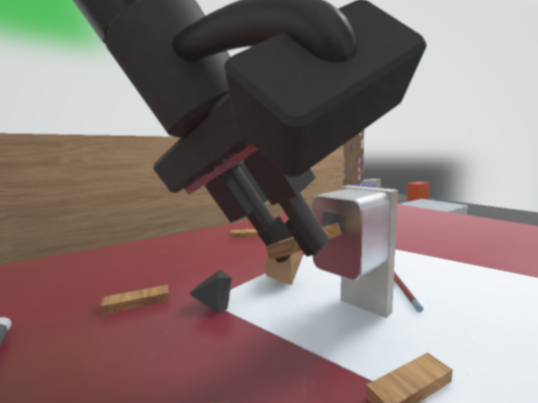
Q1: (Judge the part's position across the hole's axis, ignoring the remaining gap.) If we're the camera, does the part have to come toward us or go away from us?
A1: toward us

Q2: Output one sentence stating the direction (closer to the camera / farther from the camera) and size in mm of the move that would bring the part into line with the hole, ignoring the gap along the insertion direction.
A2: Move it 3.3 mm closer to the camera.

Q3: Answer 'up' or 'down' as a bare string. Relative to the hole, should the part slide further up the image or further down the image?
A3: up

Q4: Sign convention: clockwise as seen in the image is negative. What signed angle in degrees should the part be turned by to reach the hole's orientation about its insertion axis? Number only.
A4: -22.1
